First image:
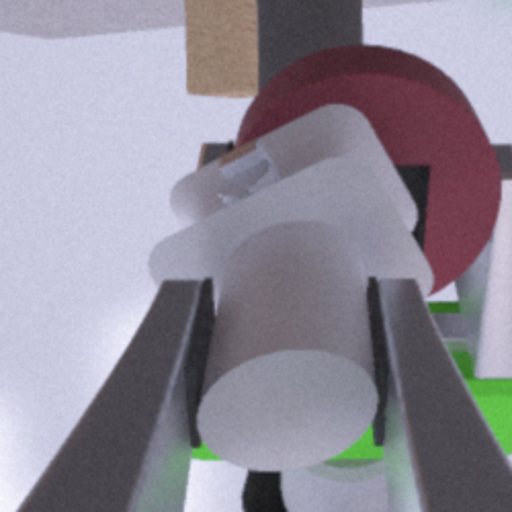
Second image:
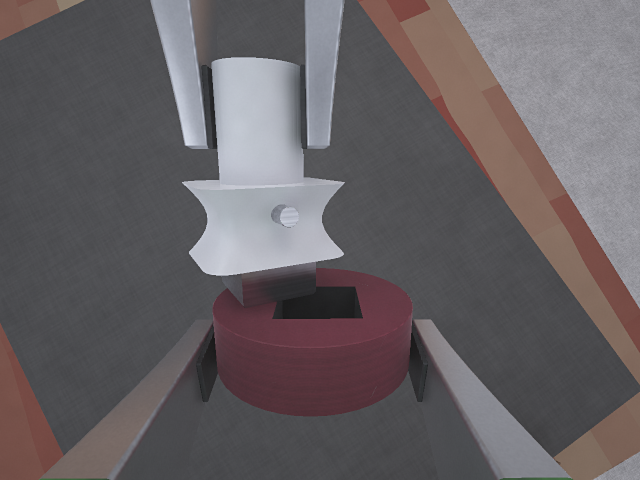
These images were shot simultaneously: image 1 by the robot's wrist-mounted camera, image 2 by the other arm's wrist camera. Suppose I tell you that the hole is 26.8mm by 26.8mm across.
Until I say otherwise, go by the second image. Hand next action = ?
Roll the held part 29° clockwise, as seen from its rear end. Shift the held part 17 mm to the right and 11 mm nearer to the camera. Then slide it straight in.
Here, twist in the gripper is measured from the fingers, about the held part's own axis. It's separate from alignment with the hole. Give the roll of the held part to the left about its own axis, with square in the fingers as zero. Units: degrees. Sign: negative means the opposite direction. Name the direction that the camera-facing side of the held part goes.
-29
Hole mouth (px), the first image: (371, 214)
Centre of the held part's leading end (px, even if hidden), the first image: (295, 179)
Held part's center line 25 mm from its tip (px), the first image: (293, 238)
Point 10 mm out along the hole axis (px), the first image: (374, 237)
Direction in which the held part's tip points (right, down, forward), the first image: [-0.03, -0.43, 0.90]
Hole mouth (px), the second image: (318, 300)
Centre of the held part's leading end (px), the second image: (267, 289)
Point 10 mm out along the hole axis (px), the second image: (318, 272)
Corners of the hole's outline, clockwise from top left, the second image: (281, 286), (355, 286), (363, 318), (272, 318)
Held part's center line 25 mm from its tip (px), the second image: (264, 219)
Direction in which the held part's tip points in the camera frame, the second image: [0.00, 0.97, 0.26]
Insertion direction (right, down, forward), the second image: [0.00, 0.97, 0.26]
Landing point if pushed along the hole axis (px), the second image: (267, 290)
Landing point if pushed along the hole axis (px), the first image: (295, 178)
